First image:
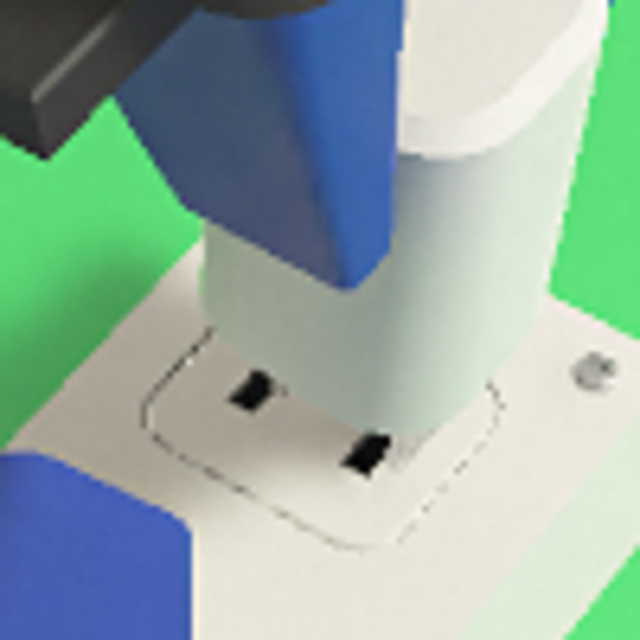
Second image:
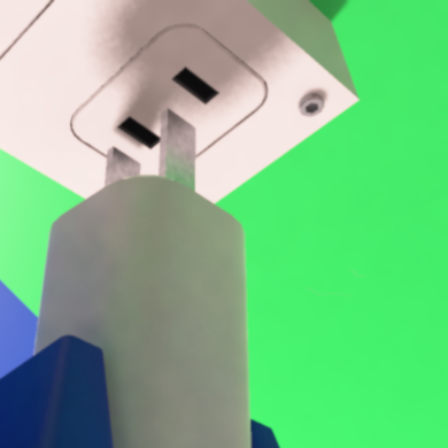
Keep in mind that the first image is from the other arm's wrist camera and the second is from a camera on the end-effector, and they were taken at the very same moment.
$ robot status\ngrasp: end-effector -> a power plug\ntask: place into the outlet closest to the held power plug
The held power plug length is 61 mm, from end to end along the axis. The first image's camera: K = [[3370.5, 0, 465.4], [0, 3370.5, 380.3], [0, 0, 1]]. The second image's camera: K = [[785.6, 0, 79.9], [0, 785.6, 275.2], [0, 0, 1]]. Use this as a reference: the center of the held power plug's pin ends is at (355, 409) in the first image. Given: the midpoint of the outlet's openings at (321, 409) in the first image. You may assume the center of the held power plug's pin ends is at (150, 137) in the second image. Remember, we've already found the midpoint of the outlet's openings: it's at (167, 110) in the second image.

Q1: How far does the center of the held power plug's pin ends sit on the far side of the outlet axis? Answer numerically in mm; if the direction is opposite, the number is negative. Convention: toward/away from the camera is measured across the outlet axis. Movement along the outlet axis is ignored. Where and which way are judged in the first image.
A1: -3
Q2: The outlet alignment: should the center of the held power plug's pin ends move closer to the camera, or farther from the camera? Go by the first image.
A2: Farther
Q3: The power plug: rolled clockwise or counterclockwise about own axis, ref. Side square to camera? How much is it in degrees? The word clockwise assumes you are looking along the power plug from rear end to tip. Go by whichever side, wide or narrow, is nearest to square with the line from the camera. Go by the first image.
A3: Clockwise, 29 degrees
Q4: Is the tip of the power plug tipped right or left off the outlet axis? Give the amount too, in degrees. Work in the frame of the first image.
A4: Left, 7 degrees
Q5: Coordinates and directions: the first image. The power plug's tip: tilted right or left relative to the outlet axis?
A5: Left
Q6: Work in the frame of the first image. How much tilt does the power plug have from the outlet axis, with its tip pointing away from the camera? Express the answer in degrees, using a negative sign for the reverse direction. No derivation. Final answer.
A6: 5
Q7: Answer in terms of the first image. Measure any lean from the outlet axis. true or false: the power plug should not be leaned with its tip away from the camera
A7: true
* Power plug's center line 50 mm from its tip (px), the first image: (404, 71)
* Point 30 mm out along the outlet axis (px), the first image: (297, 197)
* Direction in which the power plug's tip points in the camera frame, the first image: [-0.10, 0.53, 0.84]
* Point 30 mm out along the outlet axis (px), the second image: (183, 250)
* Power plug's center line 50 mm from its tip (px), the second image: (135, 428)
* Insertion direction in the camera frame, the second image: [-0.01, -0.78, 0.62]
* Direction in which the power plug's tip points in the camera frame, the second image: [0.09, -0.85, 0.52]
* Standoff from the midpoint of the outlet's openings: 3 mm
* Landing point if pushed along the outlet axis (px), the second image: (149, 124)
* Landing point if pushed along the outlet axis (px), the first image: (357, 430)
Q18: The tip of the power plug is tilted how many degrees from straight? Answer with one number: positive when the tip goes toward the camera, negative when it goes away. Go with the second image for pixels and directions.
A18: +6°
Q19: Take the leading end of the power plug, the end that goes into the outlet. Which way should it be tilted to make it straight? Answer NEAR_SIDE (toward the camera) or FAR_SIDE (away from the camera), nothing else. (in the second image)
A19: FAR_SIDE
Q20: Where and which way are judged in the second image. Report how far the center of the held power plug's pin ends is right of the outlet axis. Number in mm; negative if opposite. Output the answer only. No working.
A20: -3
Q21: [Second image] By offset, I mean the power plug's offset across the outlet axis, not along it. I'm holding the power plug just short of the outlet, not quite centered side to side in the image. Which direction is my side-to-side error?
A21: Leftward.
